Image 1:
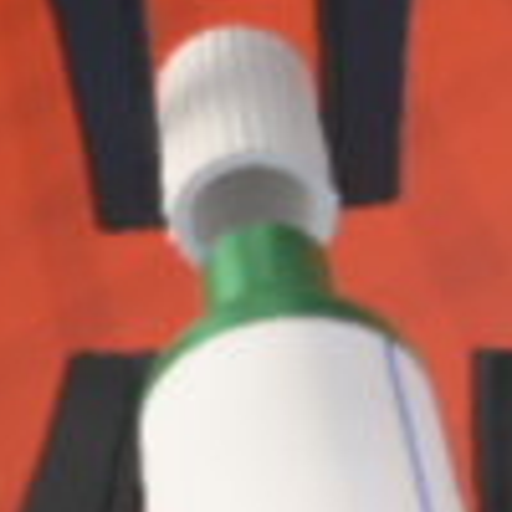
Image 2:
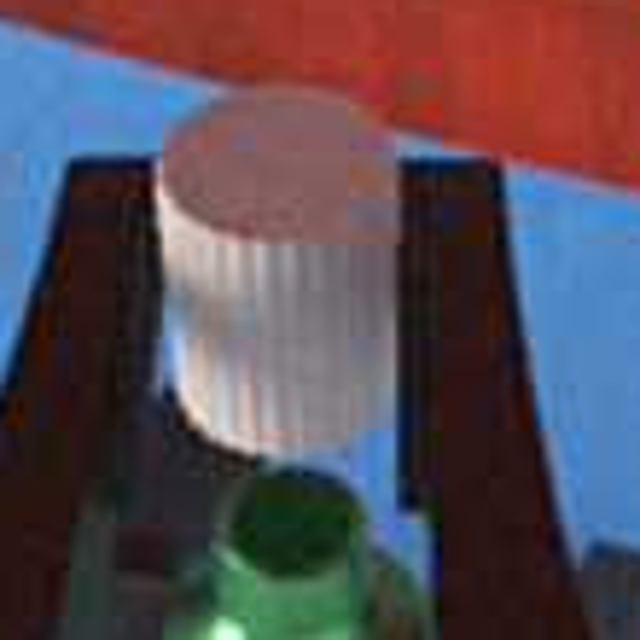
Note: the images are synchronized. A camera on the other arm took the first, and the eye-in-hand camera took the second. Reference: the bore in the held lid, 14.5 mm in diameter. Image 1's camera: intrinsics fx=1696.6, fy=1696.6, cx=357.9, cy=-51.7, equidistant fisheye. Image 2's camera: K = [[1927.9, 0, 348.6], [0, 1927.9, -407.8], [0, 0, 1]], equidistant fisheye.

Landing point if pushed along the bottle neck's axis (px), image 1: (266, 307)
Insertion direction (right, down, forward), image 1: [0.14, 0.48, -0.86]
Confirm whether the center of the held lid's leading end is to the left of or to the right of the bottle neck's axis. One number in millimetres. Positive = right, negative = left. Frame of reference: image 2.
0
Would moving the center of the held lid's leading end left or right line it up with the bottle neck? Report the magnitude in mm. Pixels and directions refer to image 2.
0 mm
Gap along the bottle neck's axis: 16 mm
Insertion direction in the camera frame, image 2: [0.01, 0.90, 0.43]
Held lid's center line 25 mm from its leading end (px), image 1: (234, 96)
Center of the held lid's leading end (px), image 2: (287, 375)
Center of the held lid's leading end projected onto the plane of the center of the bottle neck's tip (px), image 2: (293, 482)
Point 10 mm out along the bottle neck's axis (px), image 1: (255, 215)
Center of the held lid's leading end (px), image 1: (253, 216)
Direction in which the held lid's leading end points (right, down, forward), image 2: [0.01, 0.91, 0.42]
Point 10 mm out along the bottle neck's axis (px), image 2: (287, 454)
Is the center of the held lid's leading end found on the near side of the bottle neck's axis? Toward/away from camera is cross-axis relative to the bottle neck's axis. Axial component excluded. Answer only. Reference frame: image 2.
No
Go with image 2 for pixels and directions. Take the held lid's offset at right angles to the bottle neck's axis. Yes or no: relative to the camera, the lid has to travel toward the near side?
Yes
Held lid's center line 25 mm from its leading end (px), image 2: (276, 167)
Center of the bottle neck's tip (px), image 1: (264, 273)
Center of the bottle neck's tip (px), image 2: (291, 520)
